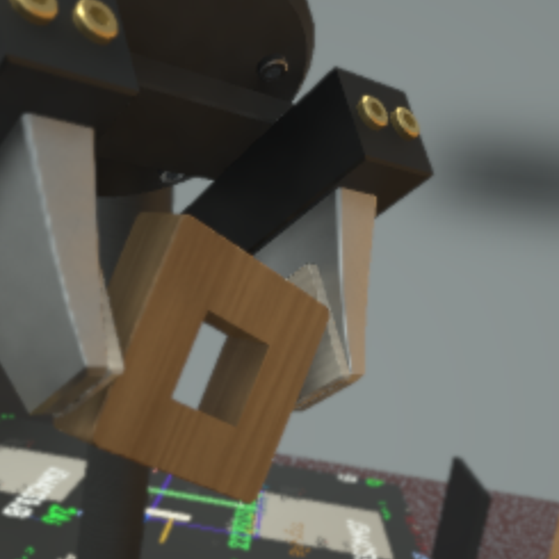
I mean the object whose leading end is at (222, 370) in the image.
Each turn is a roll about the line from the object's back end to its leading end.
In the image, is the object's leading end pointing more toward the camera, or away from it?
toward
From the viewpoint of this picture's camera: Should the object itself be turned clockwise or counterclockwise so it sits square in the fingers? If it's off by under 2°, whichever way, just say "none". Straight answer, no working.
counterclockwise
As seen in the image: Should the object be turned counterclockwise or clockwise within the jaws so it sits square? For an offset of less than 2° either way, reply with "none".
counterclockwise
